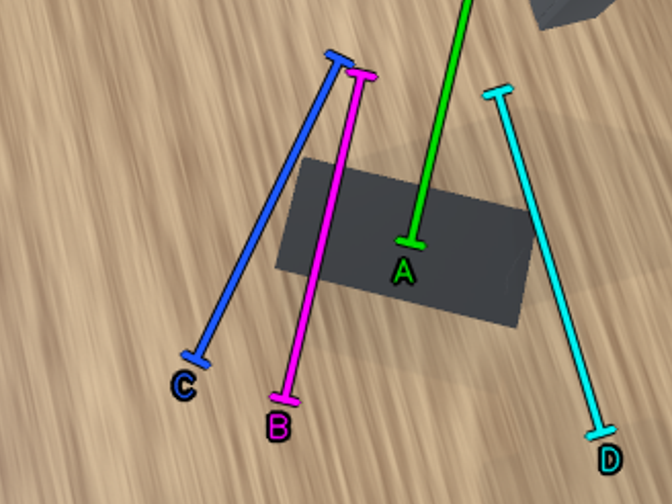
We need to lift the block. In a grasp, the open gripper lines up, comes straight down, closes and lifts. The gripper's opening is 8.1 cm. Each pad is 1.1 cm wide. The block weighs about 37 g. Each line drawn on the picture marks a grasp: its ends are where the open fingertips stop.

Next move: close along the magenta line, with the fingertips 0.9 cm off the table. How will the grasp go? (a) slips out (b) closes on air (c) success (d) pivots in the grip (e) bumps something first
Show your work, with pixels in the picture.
Open fingertips: (284, 399) and (361, 74)
Way in: clear.
The fingers overlap it by 2.2 cm from their tips.
Width at the pads: 2.4 cm
Once gripped, the pads press on it head-on.
Weight: about 37 g
Center of mass: (398, 243), 1.8 cm horizontally from the middle of where it's gripped
The pads can hold that.
Answer: c
